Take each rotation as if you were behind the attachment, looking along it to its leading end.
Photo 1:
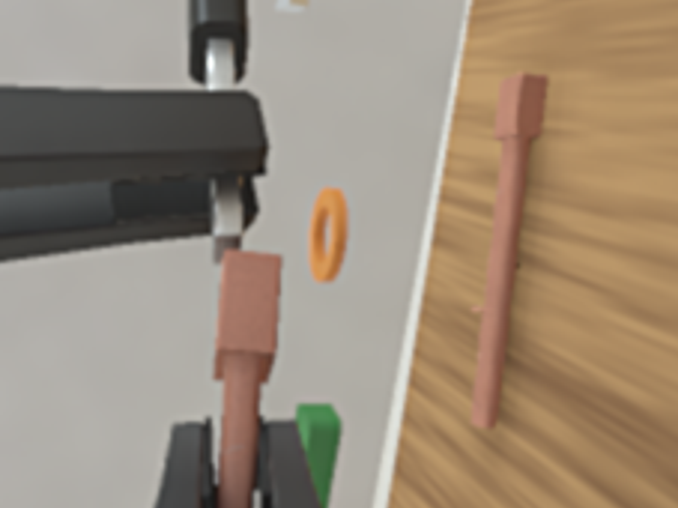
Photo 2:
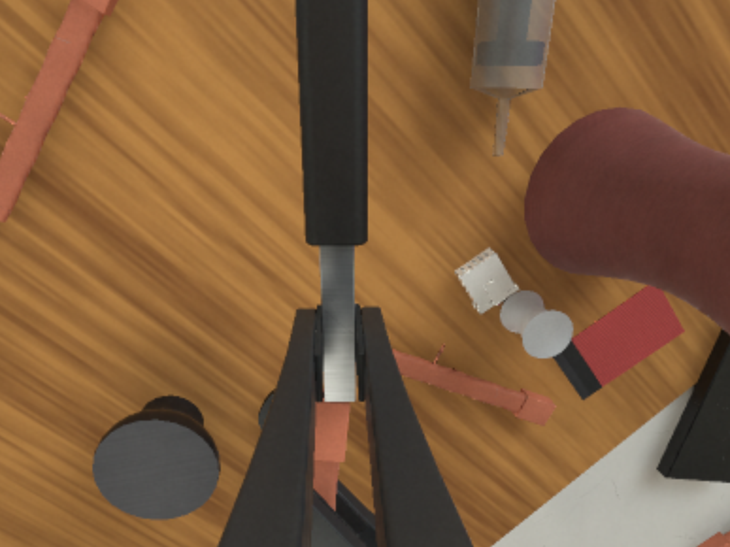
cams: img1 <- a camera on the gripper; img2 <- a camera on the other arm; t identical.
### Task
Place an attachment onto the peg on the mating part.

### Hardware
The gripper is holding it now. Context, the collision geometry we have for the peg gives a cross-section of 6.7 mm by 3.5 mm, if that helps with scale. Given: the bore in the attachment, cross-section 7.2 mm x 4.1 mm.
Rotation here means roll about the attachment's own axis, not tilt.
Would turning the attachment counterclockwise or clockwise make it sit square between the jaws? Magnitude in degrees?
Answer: counterclockwise, 4.9 degrees
